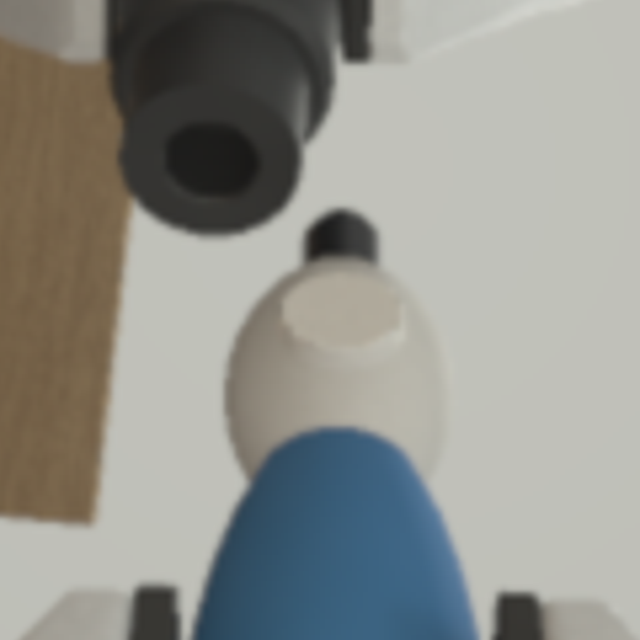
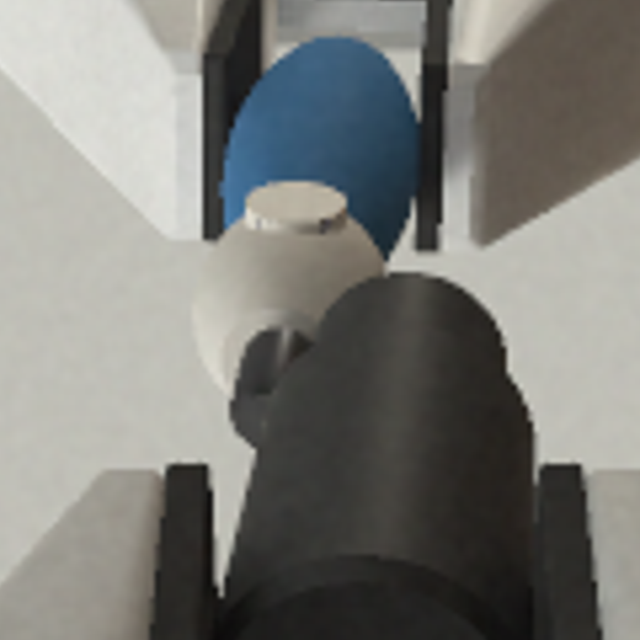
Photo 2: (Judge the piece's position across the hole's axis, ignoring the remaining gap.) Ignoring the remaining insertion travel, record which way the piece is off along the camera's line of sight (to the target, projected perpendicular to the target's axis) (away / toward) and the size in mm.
Away, 5.3 mm
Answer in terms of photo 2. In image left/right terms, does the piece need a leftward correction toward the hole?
No
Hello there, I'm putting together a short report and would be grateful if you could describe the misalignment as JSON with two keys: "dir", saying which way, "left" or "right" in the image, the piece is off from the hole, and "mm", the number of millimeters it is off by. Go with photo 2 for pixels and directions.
{"dir": "left", "mm": 6.5}
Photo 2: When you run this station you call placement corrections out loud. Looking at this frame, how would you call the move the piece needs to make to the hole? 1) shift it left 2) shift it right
2
